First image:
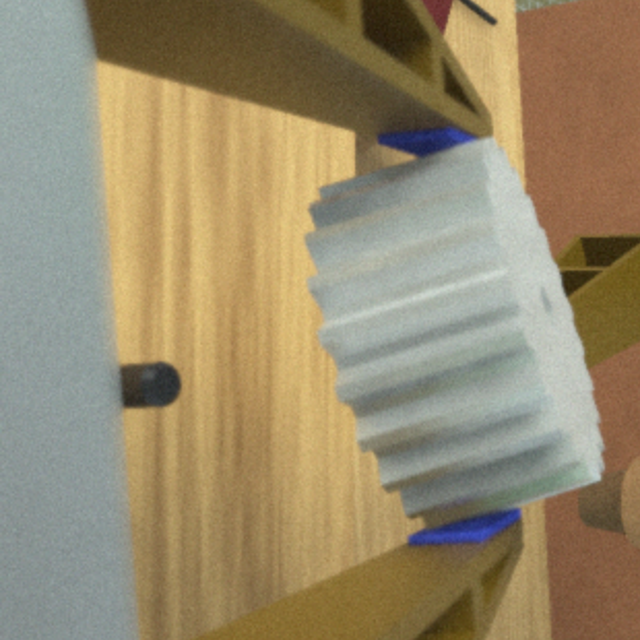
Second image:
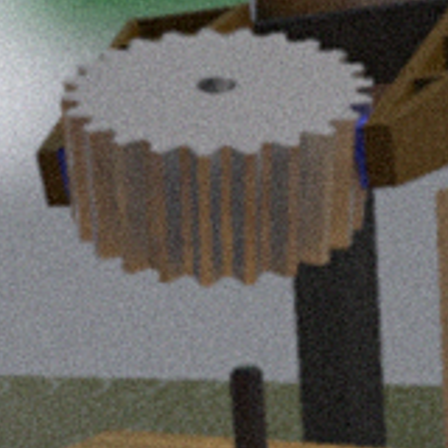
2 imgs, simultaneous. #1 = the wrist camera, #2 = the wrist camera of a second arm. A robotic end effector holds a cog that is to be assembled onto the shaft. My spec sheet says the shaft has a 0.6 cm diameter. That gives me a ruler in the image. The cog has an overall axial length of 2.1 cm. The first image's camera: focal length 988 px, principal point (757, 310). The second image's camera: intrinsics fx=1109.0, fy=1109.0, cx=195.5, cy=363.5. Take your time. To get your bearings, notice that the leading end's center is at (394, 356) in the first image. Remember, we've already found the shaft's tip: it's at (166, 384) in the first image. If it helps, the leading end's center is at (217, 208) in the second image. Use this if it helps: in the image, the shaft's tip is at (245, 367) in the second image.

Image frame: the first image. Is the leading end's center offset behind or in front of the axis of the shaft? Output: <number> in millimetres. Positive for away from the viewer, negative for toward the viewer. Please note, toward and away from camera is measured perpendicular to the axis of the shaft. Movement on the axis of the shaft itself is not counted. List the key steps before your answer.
The first image: leading end at (394, 356), shaft at (166, 384)
The second image: leading end at (217, 208), shaft at (245, 367)
Let g be the gap along the axis, d the offset away from the first image's camera, and s the offset downward in the first image
s ≈ -1.7 mm
In the first image it looks 25.5 mm out along the axis: 0.63 g + 0.77 d + 0.01 s = 25.5
In the second image it looks 25.8 mm out along the axis: 0.98 g - 0.17 d + 0.08 s = 25.8
Solving: g = 28.2 mm, d = 10.1 mm
Answer: 10.1
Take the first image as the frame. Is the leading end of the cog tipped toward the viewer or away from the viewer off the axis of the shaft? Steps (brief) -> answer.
If it were straight, the cog would be seen about 50° from end-on
It's seen about 73° from end-on
Its rear end leans 73 - 50 = 23° away from the viewer, so its leading end points toward the viewer
Answer: toward
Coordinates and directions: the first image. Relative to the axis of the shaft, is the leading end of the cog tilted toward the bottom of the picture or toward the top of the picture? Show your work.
Leading end at (394, 356)
20 mm back along its center line: (542, 311)
If it were straight, that would be at (526, 347)
The difference has a component of 37.3 px toward the top of the picture
At about 7.85 px/mm, that's 37.3 / 7.85 = 4.8 mm
Its rear end leans asin(4.8 / 20) = 14° that way, so its leading end points toward the bottom of the picture
Answer: down
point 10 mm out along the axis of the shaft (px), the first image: (224, 380)
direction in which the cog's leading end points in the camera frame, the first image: [-0.95, 0.30, -0.06]
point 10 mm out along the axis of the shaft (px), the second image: (241, 310)
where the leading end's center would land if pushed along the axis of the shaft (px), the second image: (230, 379)
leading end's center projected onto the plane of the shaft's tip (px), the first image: (229, 367)
